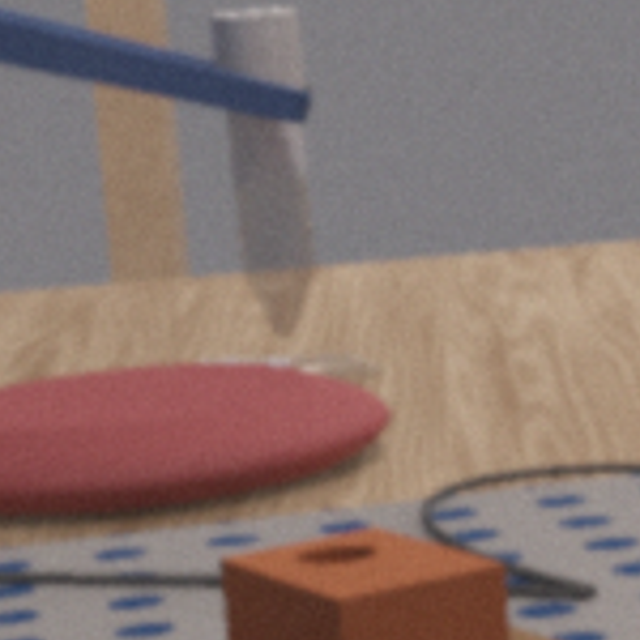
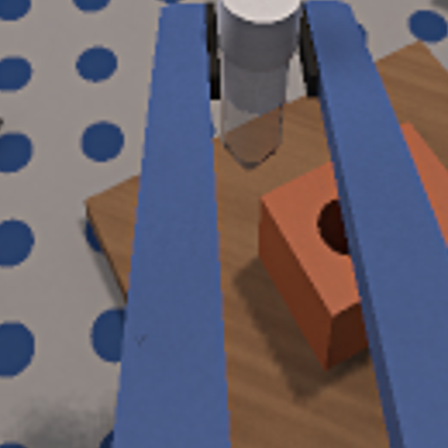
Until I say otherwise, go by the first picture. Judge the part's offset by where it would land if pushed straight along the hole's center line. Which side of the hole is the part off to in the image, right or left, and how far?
Left, 4.1 mm
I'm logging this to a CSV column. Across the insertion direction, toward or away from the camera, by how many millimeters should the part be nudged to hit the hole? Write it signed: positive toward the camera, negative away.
18.7
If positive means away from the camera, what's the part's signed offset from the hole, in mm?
+18.7 mm
